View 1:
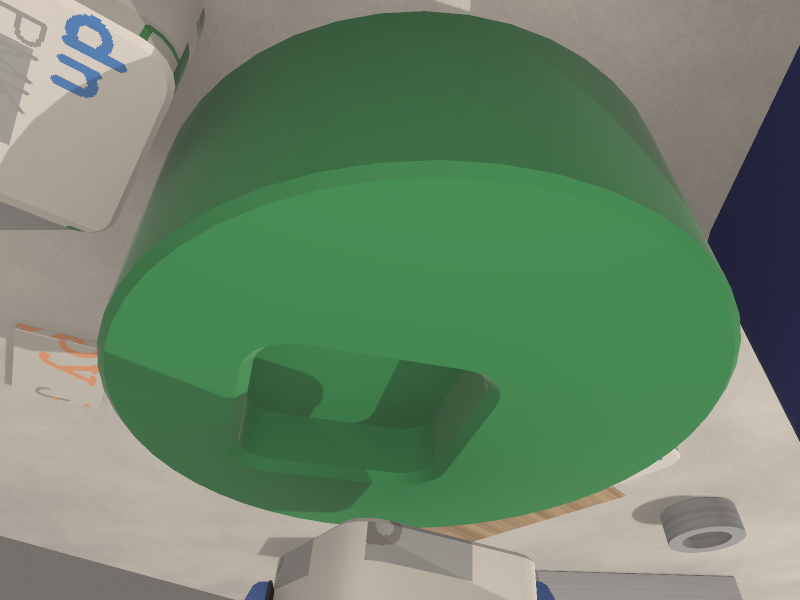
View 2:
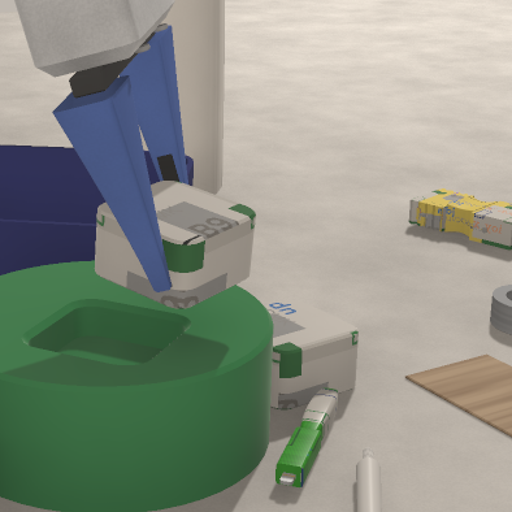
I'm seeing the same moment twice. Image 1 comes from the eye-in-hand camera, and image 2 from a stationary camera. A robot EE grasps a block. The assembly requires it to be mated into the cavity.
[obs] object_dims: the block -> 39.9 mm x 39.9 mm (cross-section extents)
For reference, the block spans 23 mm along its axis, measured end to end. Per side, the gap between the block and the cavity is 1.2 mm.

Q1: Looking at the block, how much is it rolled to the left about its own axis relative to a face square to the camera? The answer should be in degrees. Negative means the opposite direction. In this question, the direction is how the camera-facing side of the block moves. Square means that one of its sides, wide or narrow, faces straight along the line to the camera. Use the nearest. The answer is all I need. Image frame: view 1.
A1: -30

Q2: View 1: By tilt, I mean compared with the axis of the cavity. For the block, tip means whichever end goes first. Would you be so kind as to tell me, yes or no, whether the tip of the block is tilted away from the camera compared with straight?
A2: No

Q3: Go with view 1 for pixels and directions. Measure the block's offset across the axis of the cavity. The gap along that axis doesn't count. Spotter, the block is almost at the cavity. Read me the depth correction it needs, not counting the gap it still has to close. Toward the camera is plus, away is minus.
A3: +20 mm

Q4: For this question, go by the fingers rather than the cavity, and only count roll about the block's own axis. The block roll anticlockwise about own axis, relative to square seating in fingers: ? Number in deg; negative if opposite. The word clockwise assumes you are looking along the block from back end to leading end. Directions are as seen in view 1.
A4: -30

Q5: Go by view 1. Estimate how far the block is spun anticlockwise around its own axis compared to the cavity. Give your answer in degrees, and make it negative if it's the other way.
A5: -14

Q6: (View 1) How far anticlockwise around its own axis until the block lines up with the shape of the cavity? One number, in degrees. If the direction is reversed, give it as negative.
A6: 14

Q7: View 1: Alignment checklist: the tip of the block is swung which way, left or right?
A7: right

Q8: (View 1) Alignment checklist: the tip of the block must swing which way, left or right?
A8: left
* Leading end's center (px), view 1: (401, 558)
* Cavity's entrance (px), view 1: (355, 426)
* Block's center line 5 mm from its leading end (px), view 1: (399, 586)
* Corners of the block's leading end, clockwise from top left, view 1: (275, 559), (360, 513), (542, 558), (430, 591)
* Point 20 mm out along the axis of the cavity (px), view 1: (352, 531)
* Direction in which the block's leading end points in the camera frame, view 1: [0.06, -0.79, 0.61]
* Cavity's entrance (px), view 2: (107, 330)
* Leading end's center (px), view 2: (172, 273)
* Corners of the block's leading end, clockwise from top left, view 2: (90, 272), (164, 239), (253, 275), (180, 312)
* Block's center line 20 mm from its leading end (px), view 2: (176, 217)
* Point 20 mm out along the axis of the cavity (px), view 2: (107, 273)
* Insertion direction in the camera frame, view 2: [0.00, 0.95, 0.31]
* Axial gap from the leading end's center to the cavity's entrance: 18 mm
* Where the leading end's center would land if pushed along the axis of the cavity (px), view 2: (171, 324)
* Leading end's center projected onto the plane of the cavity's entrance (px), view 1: (399, 472)

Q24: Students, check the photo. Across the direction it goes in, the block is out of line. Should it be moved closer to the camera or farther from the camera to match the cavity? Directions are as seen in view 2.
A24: Closer

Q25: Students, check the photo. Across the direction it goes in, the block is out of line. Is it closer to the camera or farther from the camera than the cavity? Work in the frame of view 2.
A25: Farther
